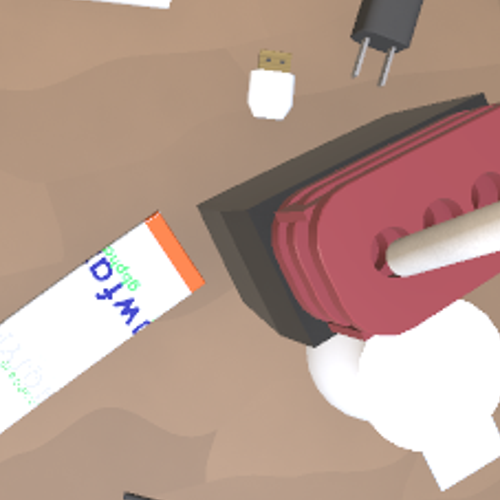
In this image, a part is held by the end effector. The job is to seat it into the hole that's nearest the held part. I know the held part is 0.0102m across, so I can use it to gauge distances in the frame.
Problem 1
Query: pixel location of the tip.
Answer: [401, 257]

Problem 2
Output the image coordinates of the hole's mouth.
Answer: [394, 252]

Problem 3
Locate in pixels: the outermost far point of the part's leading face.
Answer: [417, 258]

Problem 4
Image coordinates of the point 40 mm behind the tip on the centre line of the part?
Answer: [482, 231]

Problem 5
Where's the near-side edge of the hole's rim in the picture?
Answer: [370, 250]

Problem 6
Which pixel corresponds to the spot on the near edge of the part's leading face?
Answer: [386, 257]

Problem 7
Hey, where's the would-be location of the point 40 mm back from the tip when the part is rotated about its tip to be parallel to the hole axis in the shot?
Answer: [484, 262]

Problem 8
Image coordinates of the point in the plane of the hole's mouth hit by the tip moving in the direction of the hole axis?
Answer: [400, 257]

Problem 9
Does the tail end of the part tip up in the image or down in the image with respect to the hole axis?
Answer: up
